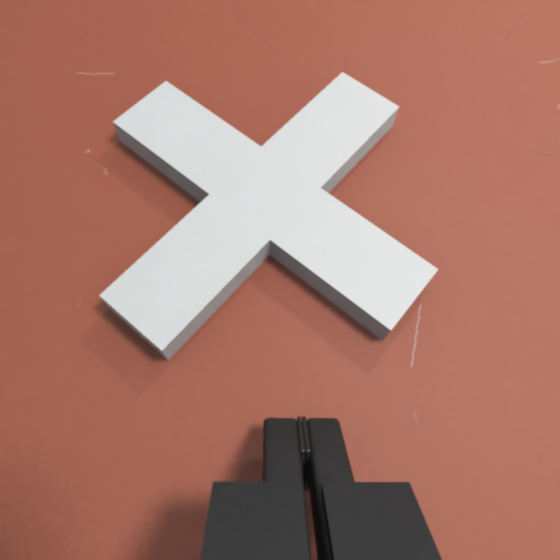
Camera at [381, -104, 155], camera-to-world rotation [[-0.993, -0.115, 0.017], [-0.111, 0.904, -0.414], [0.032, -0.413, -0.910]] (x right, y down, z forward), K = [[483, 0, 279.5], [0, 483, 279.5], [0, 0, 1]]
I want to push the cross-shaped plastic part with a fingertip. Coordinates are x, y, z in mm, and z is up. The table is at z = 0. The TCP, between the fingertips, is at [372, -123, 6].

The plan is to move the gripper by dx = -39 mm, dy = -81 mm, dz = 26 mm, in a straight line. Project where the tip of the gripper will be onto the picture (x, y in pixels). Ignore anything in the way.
[452, 173]

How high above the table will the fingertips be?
32 mm

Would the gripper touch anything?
No.

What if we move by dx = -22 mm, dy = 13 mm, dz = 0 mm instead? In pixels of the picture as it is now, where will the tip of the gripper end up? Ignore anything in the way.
[374, 490]

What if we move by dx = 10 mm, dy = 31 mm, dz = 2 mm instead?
[252, 548]

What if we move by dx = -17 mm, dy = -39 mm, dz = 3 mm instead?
[366, 314]
